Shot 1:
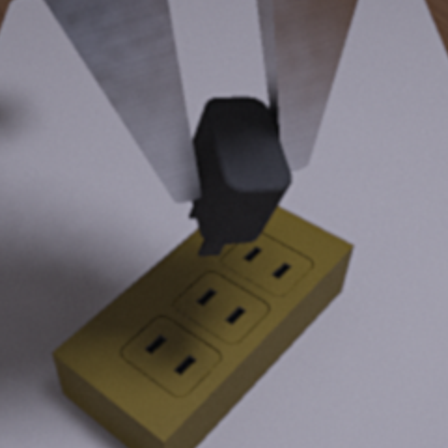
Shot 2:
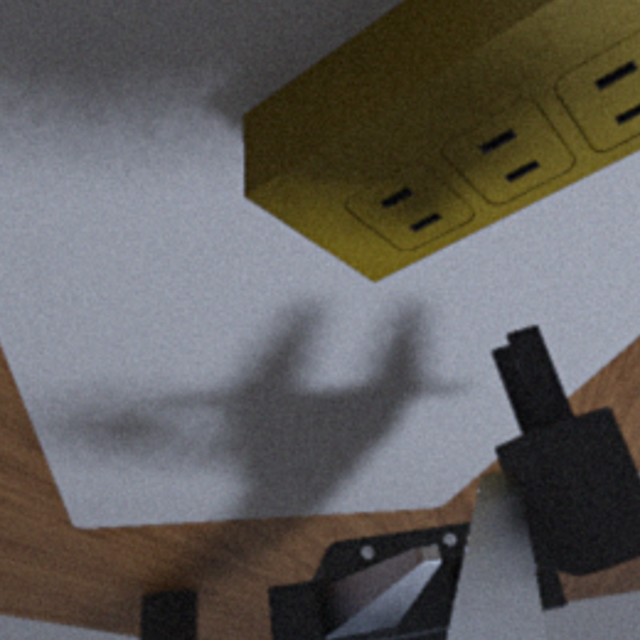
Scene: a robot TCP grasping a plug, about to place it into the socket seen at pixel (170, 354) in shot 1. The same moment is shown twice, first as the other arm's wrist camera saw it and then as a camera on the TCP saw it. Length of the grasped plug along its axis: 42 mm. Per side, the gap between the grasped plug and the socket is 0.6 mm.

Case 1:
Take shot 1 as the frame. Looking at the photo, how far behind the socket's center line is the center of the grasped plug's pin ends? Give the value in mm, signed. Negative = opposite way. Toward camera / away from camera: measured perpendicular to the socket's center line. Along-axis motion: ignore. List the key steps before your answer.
Shot 1: leading end at (203, 235), socket at (170, 354)
Shot 2: leading end at (512, 337), socket at (411, 210)
Let g be the gap along the axis, d the offset away from shot 1's camera, and s the offset to the right in shot 1
s ≈ 10.5 mm
In shot 1 it looks 34.1 mm out along the axis: 0.57 g + 0.82 d - 0.03 s = 34.1
In shot 2 it looks 28.2 mm out along the axis: 0.78 g - 0.57 d + 0.24 s = 28.2
Solving: g = 42.2 mm, d = 12.7 mm
So: 12.7
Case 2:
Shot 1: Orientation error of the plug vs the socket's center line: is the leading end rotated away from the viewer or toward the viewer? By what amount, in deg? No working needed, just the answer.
11° away
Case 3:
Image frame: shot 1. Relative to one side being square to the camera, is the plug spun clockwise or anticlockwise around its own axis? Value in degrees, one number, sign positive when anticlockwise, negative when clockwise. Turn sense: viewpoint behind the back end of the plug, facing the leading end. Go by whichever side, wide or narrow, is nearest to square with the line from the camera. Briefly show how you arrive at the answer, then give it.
Across its leading end, its midline runs from (193, 236) to (213, 235)
Square to the camera, that would run from (193, 231) to (213, 240)
So it's rolled about 34° anticlockwise
So: 34
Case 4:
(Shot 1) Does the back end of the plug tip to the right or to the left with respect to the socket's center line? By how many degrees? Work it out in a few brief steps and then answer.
Leading end at (203, 235)
30 mm back along its center line: (233, 171)
If it were straight, that would be at (204, 153)
The difference has a component of 28.0 px to the right
At about 3.94 px/mm, that's 28.0 / 3.94 = 7.1 mm
Its back end leans asin(7.1 / 30) = 14° that way, so its leading end points to the left
So: 14° right
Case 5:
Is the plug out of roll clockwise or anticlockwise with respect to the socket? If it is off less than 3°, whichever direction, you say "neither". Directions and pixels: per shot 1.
clockwise
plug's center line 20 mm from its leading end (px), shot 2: (551, 436)
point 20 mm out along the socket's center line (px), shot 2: (424, 279)
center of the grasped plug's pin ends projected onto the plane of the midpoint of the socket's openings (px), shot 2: (470, 177)
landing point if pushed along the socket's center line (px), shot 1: (201, 323)
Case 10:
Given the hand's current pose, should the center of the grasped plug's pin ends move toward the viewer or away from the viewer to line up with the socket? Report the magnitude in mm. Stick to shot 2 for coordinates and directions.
6.8 mm away
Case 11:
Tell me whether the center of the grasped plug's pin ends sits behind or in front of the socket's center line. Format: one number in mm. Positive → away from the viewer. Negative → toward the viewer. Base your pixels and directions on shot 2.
-6.8
